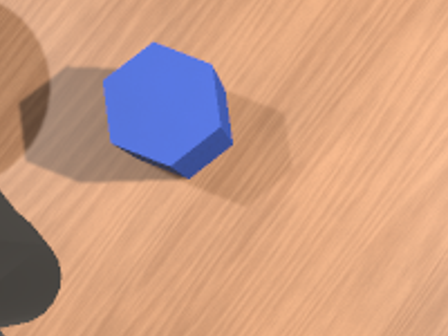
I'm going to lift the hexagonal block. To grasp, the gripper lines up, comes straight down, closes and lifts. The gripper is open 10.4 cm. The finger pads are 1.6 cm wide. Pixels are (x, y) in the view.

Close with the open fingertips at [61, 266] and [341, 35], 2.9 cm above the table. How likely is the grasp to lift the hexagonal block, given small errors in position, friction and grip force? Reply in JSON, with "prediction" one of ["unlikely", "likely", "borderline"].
{"prediction": "borderline"}
